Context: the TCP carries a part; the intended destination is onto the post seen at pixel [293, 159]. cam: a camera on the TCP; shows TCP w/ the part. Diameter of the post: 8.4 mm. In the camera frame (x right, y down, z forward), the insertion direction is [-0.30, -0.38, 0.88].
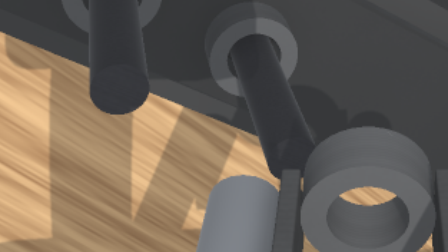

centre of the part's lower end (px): (367, 176)
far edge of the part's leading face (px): (386, 221)
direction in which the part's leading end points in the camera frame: [0.00, -0.48, 0.88]
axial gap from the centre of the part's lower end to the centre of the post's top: 19.5 mm
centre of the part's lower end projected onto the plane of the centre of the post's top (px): (331, 104)
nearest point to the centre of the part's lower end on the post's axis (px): (323, 238)
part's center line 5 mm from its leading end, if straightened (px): (379, 198)

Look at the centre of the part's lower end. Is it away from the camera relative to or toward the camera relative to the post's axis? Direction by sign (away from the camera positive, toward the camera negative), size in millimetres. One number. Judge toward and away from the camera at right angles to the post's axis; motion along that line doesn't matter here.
-6.7

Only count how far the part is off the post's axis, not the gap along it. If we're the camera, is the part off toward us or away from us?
toward us

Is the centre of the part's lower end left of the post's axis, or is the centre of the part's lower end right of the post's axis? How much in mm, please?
right, 9.1 mm

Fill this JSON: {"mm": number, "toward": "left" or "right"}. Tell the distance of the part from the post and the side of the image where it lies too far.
{"mm": 9.1, "toward": "right"}

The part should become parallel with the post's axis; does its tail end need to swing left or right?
right
